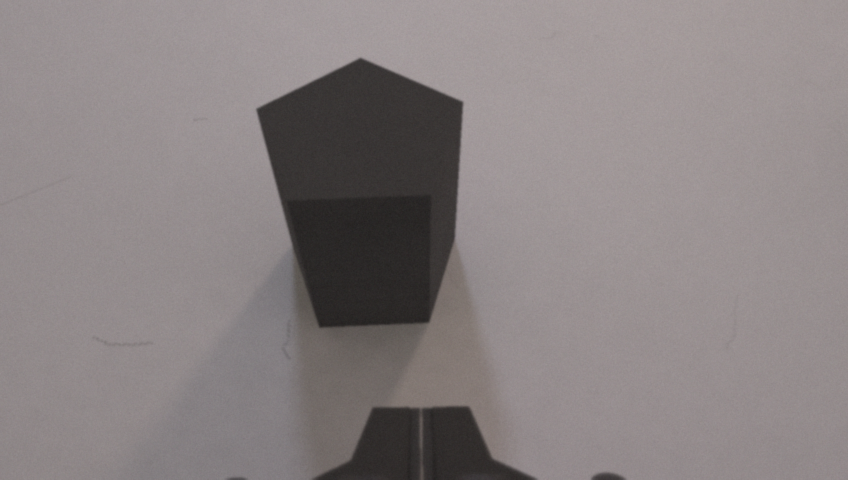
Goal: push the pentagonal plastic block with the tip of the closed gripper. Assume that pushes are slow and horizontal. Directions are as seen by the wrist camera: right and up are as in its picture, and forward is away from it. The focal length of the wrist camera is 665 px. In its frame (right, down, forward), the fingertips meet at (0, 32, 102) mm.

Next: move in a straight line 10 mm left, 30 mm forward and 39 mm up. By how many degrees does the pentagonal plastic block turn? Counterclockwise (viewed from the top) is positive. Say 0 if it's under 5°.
0

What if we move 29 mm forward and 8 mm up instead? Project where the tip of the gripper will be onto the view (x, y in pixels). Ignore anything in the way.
(422, 363)

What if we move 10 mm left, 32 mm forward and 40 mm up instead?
(372, 201)
